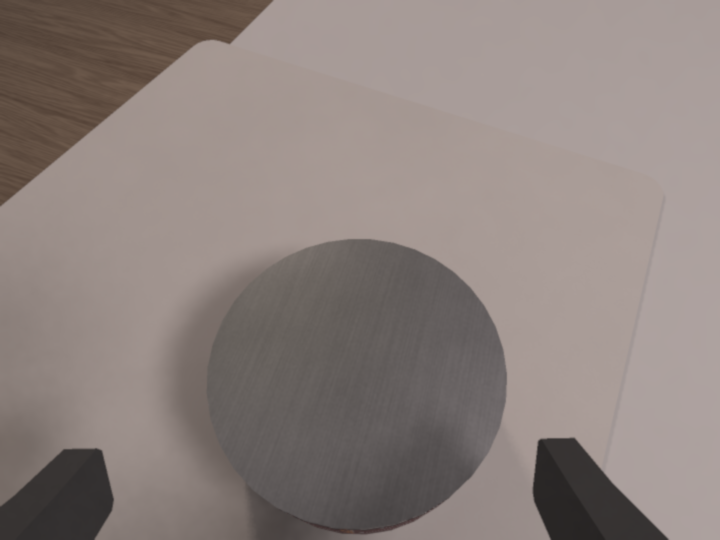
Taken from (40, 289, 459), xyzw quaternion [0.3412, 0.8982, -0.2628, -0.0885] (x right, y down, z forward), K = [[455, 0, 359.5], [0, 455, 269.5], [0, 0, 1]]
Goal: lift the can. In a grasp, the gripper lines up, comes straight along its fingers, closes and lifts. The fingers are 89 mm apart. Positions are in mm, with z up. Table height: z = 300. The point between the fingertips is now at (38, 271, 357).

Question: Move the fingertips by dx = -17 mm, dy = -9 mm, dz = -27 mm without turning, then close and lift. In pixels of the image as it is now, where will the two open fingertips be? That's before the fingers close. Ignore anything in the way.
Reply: (197, 421) and (516, 414)

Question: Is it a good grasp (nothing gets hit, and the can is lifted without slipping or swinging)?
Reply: Yes

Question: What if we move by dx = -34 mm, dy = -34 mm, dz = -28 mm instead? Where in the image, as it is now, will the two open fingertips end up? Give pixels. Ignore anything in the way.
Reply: (204, 323) and (485, 316)

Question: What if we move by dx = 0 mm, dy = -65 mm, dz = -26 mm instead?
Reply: (60, 321) and (341, 314)

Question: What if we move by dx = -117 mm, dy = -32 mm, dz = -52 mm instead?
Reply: (396, 232) and (608, 226)

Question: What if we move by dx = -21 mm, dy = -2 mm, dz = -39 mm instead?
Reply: (235, 438) and (534, 431)

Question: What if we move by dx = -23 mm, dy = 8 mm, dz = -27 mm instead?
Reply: (251, 454) and (582, 447)

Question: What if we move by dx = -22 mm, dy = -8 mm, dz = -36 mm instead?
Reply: (223, 417) and (521, 411)
